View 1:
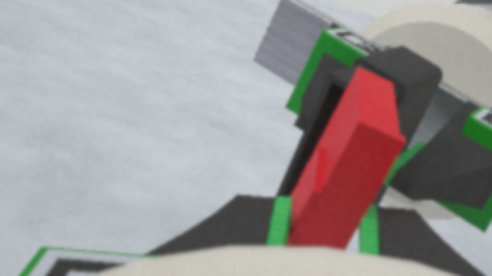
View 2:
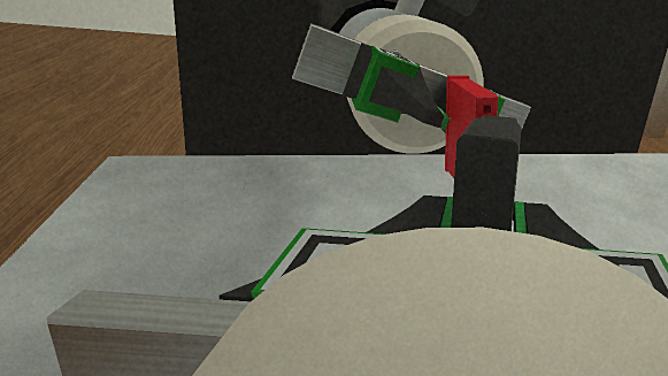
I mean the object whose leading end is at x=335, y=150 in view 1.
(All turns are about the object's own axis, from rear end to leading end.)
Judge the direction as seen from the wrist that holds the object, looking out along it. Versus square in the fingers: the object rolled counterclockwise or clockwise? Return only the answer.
Clockwise

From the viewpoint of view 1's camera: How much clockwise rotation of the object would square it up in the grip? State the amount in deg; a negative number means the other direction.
-21

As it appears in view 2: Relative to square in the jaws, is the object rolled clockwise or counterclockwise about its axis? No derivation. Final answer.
Counterclockwise
